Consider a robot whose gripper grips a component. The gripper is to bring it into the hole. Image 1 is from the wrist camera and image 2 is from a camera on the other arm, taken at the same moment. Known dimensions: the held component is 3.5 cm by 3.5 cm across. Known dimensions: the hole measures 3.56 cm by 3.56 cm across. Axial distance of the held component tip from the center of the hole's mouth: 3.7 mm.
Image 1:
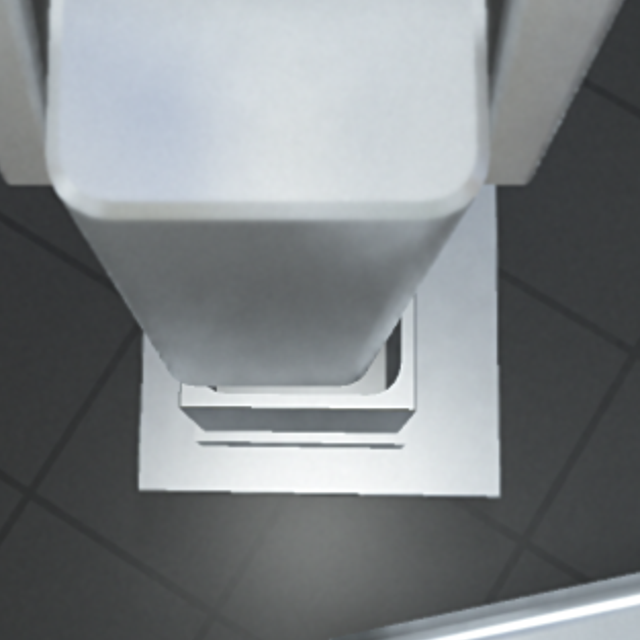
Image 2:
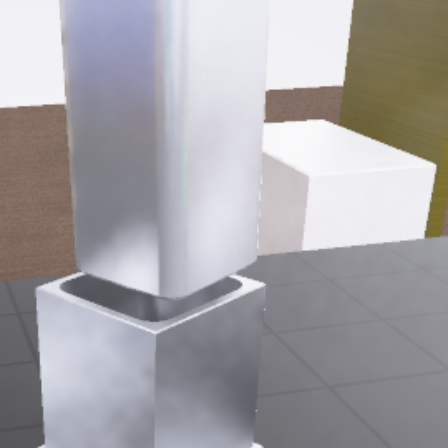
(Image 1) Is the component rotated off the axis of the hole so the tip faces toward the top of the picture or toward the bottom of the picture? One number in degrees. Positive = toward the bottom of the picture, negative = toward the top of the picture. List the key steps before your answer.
Tip at (267, 285)
50 mm back along its center line: (267, 206)
If it were straight, that would be at (252, 206)
The difference has a component of 0.3 px toward the bottom of the picture
At about 7.48 px/mm, that's 0.3 / 7.48 = 0.0 mm
Its top leans asin(0.0 / 50) = 0° that way
Final answer: 0
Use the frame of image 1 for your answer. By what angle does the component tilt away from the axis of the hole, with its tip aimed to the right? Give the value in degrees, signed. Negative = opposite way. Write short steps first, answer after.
Tip at (267, 285)
50 mm back along its center line: (267, 206)
If it were straight, that would be at (252, 206)
The difference has a component of 15.0 px to the right
At about 7.68 px/mm, that's 15.0 / 7.68 = 2.0 mm
Its top leans asin(2.0 / 50) = 2° that way, so its tip points to the left
Final answer: -2
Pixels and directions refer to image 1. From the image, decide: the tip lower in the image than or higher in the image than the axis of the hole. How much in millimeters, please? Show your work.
Tip at (267, 285), hole at (298, 292)
Gap along the axis ≈ 3.7 mm
Pushed straight in, it lands at (268, 289)
Its miss has a component of 3.3 px toward the top of the picture
Scale that way ≈ 5.65 px/mm
Offset = 3.3 / 5.65 = 0.6 mm
Final answer: 0.6 mm higher
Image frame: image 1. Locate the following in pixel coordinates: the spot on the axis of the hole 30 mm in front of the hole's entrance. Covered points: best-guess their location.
(295, 252)
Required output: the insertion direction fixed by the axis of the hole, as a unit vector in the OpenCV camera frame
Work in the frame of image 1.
[0.04, 0.16, 0.99]
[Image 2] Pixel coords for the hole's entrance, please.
(150, 285)
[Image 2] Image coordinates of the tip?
(166, 266)
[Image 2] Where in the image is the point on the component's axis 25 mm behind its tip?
(165, 165)
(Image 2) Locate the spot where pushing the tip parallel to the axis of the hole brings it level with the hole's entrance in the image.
(165, 280)
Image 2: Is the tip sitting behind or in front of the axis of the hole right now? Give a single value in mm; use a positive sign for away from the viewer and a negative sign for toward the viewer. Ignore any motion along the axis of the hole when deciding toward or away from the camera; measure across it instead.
3.6
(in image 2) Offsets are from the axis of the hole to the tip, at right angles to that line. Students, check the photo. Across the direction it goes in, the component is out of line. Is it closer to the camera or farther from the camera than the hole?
Farther
